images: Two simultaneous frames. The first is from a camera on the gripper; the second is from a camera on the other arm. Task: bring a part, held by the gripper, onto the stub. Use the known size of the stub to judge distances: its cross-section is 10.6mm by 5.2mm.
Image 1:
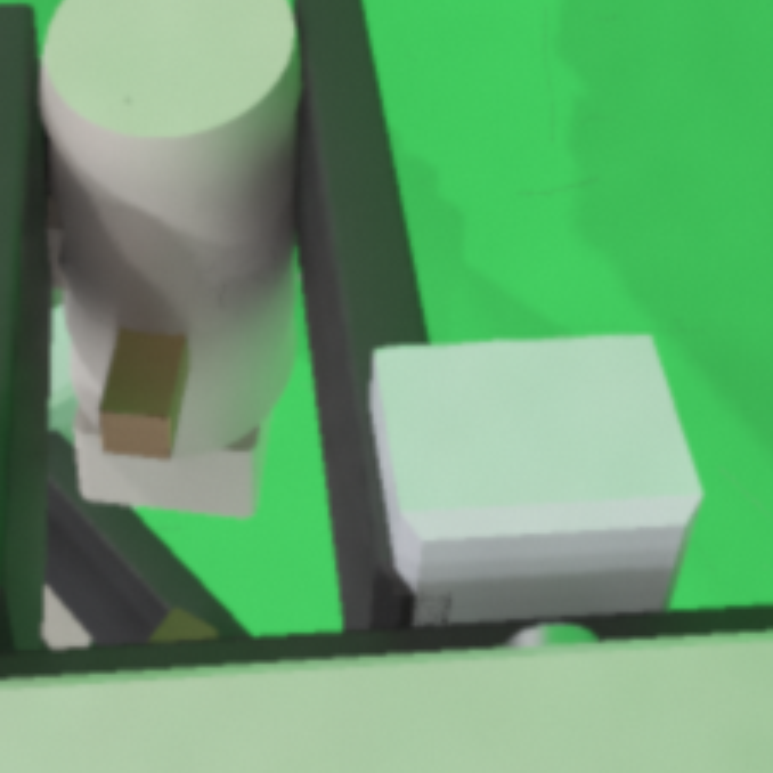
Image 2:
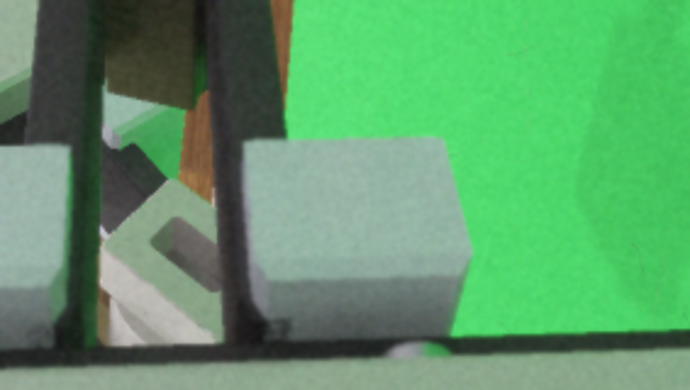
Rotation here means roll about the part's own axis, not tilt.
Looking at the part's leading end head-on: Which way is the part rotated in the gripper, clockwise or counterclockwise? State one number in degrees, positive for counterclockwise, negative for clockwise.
12

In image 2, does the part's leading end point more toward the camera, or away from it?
Toward

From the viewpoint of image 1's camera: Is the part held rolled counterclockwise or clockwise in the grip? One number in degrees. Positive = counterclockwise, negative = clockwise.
-12
